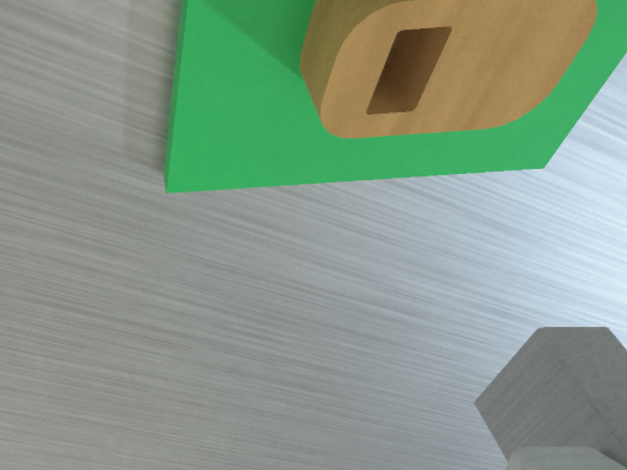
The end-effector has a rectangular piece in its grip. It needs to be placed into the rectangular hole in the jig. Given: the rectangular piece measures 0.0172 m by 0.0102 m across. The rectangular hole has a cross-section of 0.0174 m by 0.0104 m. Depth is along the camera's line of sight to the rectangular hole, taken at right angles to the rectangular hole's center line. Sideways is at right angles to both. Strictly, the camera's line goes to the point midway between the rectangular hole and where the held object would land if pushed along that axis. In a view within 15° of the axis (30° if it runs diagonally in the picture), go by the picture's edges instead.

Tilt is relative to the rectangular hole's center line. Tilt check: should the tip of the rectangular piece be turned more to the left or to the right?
right
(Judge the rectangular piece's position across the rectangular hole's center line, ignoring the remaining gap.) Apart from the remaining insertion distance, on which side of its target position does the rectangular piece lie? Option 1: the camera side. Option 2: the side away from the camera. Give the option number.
2
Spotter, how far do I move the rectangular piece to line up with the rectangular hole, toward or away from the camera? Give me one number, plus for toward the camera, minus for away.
+3.8 mm
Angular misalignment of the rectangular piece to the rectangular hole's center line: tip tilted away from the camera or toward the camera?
Away
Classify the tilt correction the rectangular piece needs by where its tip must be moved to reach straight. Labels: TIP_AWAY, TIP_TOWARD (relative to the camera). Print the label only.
TIP_TOWARD
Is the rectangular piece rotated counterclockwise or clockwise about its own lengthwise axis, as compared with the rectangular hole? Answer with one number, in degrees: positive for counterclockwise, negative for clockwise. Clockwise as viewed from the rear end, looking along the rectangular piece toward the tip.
-4.3
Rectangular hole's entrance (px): (406, 73)
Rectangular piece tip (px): (535, 366)
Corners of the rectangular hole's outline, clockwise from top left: (398, 30), (453, 25), (414, 111), (364, 114)
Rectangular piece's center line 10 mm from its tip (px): (571, 418)
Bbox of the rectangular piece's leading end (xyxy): [470, 325, 610, 402]
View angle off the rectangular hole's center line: 39.3 degrees
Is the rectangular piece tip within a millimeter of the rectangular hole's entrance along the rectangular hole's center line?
No
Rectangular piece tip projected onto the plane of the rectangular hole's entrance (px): (390, 100)
